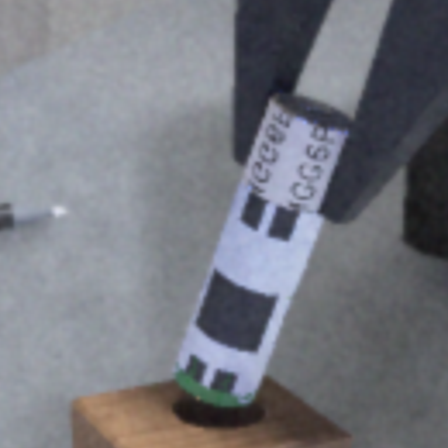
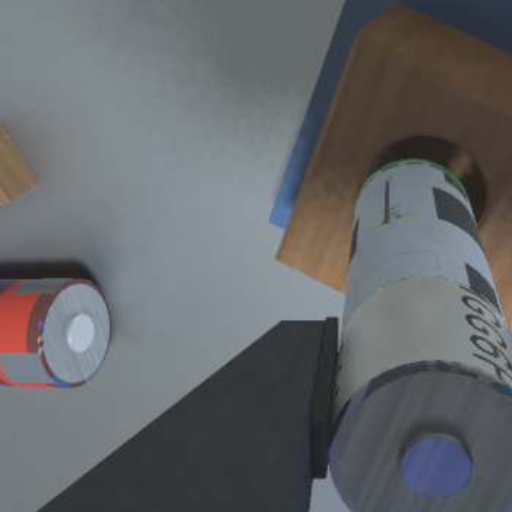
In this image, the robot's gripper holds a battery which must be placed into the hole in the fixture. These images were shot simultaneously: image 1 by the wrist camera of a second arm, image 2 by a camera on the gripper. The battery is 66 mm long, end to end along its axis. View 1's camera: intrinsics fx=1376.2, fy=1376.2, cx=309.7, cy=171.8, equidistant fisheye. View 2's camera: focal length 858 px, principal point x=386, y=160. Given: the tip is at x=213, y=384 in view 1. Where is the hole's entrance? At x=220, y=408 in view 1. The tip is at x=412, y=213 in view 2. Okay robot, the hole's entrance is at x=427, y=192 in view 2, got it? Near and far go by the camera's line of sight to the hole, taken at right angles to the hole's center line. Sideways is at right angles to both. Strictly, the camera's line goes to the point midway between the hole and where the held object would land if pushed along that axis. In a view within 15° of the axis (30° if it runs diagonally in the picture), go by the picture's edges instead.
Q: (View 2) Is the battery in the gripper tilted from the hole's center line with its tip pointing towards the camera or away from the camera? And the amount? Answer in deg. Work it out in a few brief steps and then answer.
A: Tip at x=412, y=213
50 mm back along its center line: x=426, y=371
If it were straight, that would be at x=287, y=415
The difference has a component of 94.3 px towards the camera
At about 7.25 px/mm, that's 94.3 / 7.25 = 13.0 mm
Its rear end leans asin(13.0 / 50) = 15° that way, so its tip points away from the camera
=> 15 degrees away
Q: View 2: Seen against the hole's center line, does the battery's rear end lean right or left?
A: right
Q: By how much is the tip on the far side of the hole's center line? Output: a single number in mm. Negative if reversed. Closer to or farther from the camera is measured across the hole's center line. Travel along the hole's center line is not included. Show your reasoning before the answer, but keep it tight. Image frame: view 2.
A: View 2: tip at x=412, y=213, hole at x=427, y=192
View 1: tip at x=213, y=384, hole at x=220, y=408
Let g be the gap along the axis, d the offset away from view 2's camera, and s the offset to the right in view 2
s ≈ -0.3 mm
In view 2 it looks 4.1 mm out along the axis: 0.48 g + 0.88 d = 4.1
In view 1 it looks 5.2 mm out along the axis: 0.91 g - 0.14 d - 0.39 s = 5.2
Solving: g = 5.8 mm, d = 1.5 mm
=> 1.5
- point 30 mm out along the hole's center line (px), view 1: x=220, y=278
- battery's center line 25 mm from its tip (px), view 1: x=250, y=284
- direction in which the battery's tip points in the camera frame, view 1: [-0.34, 0.89, 0.31]
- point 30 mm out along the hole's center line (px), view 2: x=370, y=285
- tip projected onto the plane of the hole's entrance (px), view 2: x=421, y=198
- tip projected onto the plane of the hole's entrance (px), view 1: x=213, y=409
